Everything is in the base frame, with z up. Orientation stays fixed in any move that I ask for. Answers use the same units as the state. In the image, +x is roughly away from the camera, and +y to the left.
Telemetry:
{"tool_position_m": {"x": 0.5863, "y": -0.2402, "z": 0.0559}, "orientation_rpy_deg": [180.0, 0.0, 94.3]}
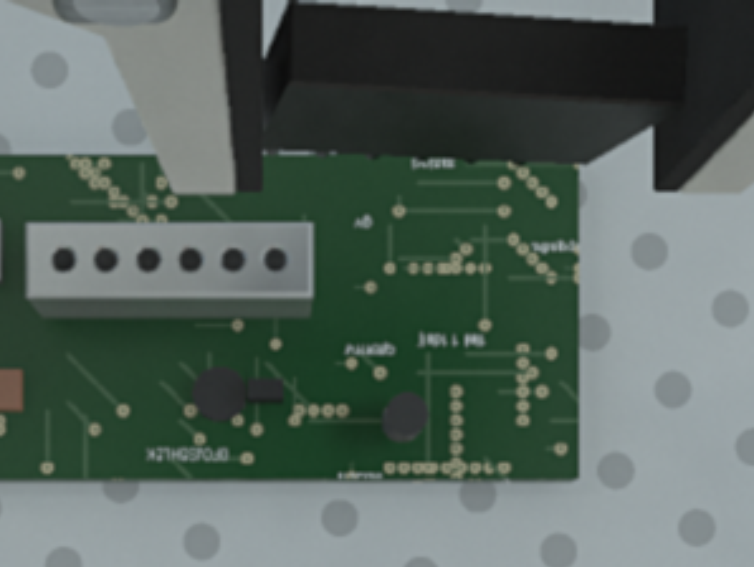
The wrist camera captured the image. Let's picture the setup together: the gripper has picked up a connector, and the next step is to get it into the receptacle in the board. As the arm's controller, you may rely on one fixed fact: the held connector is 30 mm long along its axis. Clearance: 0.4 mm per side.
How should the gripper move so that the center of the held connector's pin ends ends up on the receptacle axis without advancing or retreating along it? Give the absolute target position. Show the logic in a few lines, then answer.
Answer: Now at {"x": 0.5863, "y": -0.2402, "z": 0.0559}
Move by {"x": -0.0059, "y": 0.0246, "z": 0.0000}
x: 0.5863 - 0.0059 = 0.5804
y: -0.2402 + 0.0246 = -0.2156
z: 0.0559 + 0.0000 = 0.0559
Answer: {"x": 0.5804, "y": -0.2156, "z": 0.0559}
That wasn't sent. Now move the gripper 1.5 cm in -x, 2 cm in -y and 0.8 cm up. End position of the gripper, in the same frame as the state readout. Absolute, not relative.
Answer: {"x": 0.5713, "y": -0.2602, "z": 0.0639}
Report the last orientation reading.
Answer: [180.0, 0.0, 94.3]
